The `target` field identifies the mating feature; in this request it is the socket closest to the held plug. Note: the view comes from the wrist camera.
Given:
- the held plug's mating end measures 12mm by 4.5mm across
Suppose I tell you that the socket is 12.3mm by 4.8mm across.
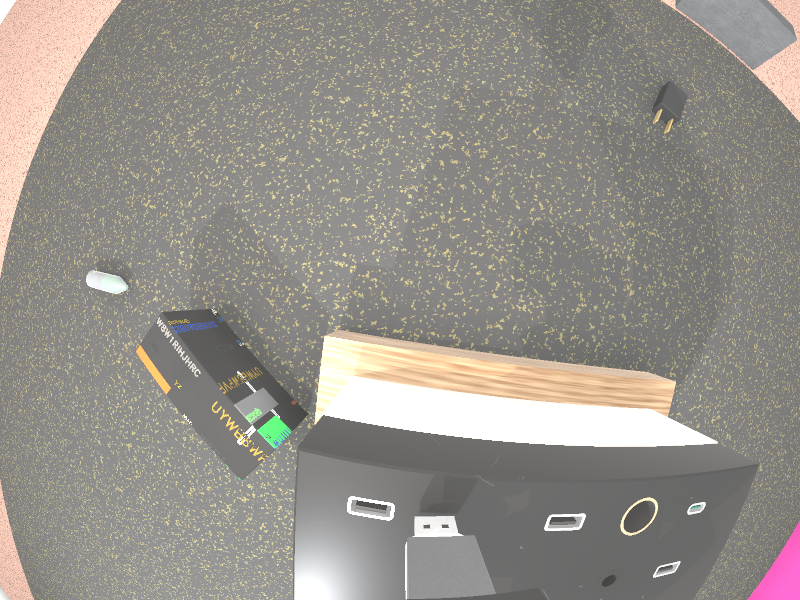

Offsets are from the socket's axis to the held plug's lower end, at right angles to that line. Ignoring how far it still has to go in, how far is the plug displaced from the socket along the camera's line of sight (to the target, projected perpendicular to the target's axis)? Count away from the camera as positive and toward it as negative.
+2 mm

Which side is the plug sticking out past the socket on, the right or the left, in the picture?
right

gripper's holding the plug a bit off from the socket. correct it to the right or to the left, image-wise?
to the left

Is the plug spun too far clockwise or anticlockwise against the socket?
anticlockwise

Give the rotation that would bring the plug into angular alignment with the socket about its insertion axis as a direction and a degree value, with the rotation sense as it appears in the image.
clockwise 8 deg
